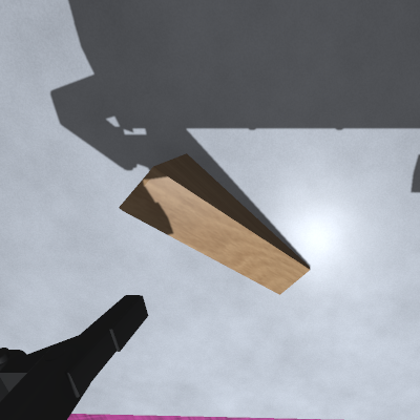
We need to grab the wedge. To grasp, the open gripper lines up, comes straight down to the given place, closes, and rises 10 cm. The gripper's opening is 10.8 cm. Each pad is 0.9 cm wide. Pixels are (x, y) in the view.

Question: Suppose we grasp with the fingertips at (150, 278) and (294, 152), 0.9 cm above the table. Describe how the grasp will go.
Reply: It's held firmly, and lifts cleanly.
